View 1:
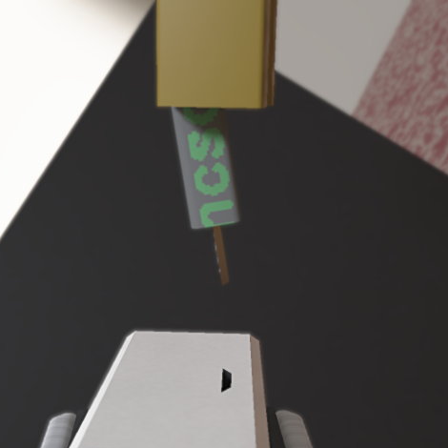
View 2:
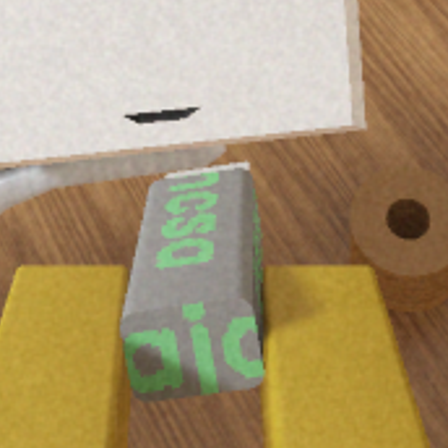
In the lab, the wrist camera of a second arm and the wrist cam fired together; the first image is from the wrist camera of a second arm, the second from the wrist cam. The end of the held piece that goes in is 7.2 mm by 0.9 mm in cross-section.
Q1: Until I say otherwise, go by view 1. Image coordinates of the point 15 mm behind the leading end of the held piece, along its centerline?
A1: (205, 157)
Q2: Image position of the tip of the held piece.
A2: (224, 277)
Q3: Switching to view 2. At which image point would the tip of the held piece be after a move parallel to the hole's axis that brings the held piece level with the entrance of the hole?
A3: (202, 106)
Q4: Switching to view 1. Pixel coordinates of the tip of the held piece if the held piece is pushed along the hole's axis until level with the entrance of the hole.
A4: (222, 368)
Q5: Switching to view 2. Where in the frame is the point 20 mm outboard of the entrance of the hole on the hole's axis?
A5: (165, 239)
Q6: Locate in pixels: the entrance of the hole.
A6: (161, 116)
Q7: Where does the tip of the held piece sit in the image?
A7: (208, 172)
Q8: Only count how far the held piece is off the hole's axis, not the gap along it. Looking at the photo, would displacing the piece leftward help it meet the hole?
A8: Yes
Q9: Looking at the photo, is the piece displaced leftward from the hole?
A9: No
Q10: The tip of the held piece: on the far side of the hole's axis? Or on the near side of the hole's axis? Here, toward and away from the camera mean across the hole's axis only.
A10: near side
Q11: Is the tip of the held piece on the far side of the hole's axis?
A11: no
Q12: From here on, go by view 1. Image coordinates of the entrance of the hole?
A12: (226, 380)
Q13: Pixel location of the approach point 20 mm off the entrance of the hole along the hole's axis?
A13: (229, 215)
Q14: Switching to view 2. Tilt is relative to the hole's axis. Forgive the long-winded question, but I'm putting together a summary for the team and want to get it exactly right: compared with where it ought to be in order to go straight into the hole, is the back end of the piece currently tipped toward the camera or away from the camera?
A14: Toward
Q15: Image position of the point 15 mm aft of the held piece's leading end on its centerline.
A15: (201, 252)
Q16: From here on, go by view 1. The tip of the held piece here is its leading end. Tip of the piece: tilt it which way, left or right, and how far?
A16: 9° to the left
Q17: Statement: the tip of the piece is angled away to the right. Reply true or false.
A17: true
